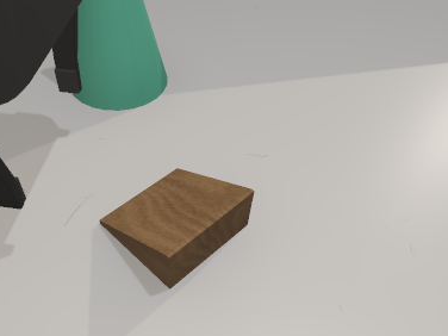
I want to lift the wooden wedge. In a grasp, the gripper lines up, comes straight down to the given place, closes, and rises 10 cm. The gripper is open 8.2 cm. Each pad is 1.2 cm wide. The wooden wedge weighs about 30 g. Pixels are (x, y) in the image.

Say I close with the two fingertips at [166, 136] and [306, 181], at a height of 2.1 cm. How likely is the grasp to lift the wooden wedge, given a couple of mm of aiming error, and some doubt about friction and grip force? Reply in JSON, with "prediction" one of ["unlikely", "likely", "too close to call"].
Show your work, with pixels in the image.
Way in: clear.
Between the pads: nothing. They close 1.3 cm to the side of it.
Answer: {"prediction": "unlikely"}
